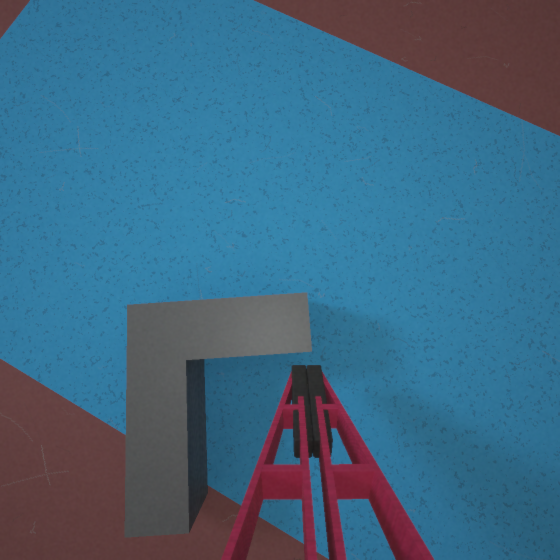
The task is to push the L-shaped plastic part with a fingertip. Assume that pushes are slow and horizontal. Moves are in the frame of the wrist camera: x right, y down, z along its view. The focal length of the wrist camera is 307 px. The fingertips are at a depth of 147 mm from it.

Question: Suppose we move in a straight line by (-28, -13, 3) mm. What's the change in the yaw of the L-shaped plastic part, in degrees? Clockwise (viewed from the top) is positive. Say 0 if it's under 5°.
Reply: -10

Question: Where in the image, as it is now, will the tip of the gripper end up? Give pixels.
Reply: (247, 344)

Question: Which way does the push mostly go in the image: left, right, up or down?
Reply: left

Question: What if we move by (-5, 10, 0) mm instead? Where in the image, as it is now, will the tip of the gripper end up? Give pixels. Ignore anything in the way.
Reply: (296, 393)

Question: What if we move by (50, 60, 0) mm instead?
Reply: (410, 498)

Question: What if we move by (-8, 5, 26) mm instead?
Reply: (287, 367)
